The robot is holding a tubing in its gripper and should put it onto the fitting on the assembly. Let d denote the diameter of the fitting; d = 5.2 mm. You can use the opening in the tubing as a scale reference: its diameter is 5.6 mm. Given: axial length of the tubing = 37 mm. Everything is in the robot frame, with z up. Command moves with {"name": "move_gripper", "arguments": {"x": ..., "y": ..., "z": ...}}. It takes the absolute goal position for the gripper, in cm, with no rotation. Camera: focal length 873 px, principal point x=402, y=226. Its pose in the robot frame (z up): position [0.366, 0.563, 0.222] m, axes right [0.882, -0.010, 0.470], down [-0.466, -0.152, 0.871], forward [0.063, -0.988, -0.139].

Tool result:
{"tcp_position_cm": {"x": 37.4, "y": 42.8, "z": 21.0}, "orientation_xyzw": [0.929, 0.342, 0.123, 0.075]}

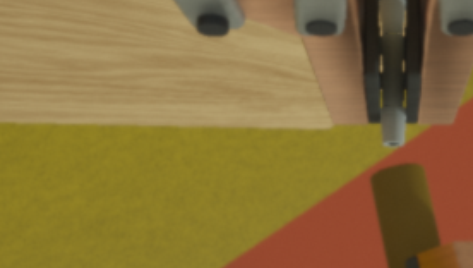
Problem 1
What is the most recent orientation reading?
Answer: [0.929, 0.342, 0.123, 0.075]
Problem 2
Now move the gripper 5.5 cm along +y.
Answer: {"name": "move_gripper", "arguments": {"x": 37.4, "y": 48.3, "z": 21.0}}
